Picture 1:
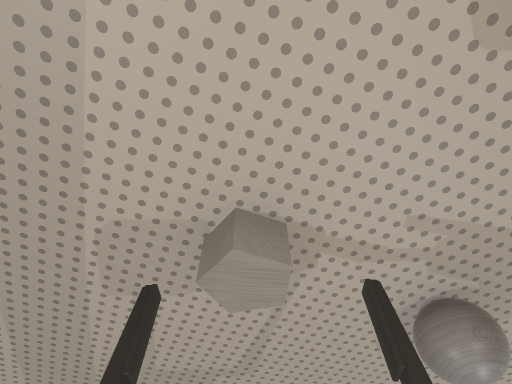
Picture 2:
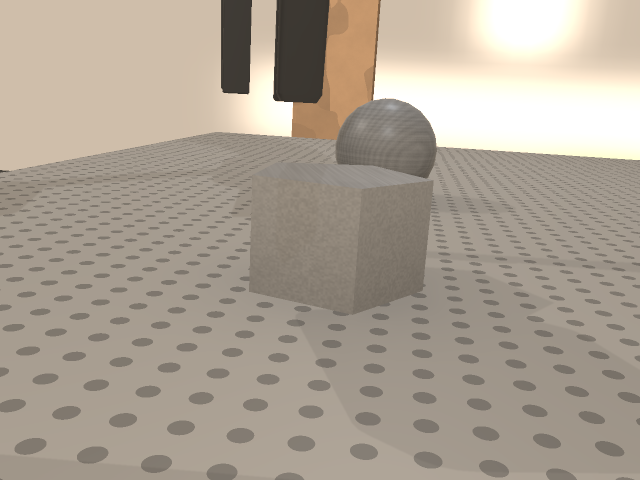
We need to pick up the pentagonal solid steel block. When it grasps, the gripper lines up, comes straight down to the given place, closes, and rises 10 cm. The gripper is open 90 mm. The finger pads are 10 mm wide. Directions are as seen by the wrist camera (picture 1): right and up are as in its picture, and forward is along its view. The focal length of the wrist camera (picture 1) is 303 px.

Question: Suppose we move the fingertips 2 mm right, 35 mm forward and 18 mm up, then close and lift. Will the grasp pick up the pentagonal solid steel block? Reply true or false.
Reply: false
